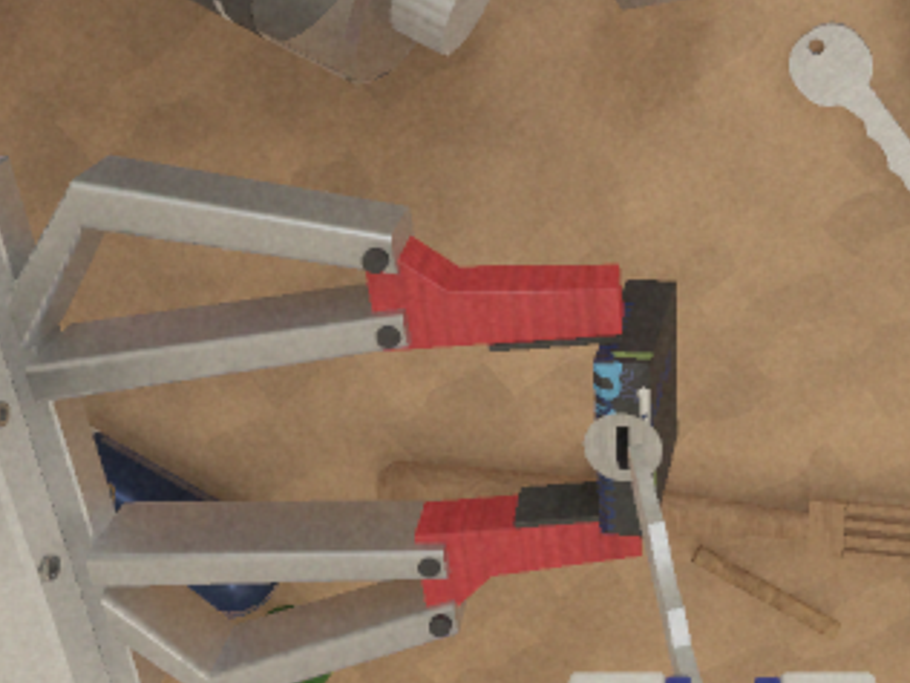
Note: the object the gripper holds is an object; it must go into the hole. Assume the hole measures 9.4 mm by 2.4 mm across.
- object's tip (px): (635, 451)
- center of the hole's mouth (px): (622, 447)
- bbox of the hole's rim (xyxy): [615, 425, 630, 469]
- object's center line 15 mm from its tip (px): (659, 554)
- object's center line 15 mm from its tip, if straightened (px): (612, 529)
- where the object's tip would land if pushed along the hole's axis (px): (688, 274)

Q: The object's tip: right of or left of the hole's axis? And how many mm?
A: 2.0 mm right

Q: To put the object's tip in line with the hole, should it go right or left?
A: left

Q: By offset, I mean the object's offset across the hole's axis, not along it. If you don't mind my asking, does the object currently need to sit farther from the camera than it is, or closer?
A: farther

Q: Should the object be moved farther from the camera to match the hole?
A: Yes

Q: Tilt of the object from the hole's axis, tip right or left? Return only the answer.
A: left

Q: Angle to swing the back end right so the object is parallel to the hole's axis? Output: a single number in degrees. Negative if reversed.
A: -24

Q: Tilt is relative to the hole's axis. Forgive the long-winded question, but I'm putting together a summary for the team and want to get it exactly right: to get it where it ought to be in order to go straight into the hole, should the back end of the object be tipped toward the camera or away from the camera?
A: Toward

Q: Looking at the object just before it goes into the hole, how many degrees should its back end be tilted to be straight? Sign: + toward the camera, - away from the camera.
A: +13°
